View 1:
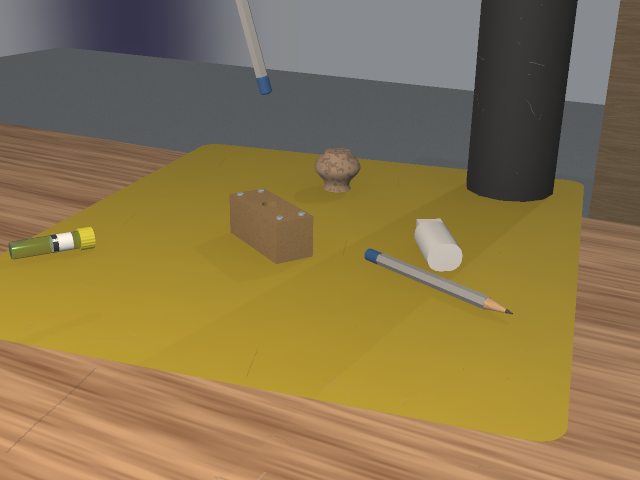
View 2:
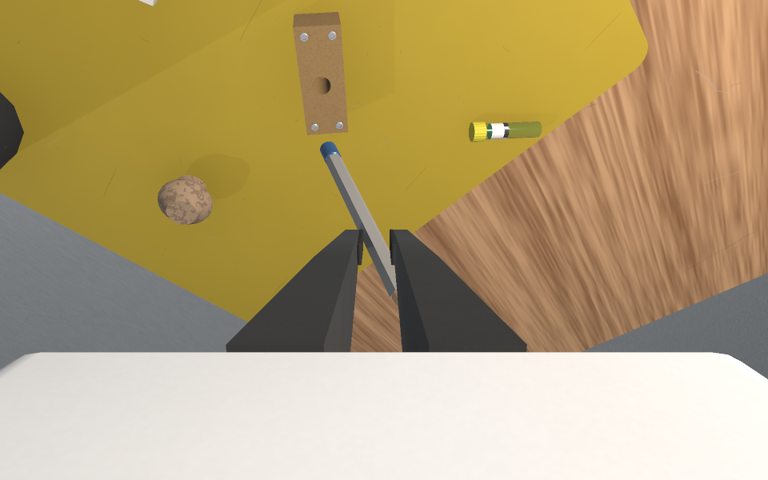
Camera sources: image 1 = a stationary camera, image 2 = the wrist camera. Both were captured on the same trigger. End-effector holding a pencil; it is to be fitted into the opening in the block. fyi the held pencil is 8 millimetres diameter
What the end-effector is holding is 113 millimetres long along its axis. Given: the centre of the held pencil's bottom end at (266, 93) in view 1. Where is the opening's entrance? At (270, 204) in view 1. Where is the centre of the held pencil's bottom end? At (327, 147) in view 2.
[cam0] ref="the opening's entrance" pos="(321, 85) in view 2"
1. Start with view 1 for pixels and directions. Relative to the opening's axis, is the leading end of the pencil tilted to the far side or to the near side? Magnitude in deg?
far side, 1.1°
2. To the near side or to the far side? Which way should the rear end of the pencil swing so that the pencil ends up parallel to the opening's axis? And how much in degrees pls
far side, 1.1°
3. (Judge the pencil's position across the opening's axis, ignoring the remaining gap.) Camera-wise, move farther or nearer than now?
Nearer
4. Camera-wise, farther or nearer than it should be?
Farther
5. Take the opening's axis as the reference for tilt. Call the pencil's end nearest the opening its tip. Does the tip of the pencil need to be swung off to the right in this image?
No.
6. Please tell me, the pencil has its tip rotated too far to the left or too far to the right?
Too far to the right.
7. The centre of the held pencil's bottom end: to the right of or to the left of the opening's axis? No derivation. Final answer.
left
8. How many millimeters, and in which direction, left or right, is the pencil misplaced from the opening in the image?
2.1 mm, left
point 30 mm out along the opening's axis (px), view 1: (270, 160)
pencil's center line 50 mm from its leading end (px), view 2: (359, 212)
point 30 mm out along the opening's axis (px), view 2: (322, 106)
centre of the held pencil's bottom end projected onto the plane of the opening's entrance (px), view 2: (323, 90)
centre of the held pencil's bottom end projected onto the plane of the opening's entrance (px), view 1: (267, 203)
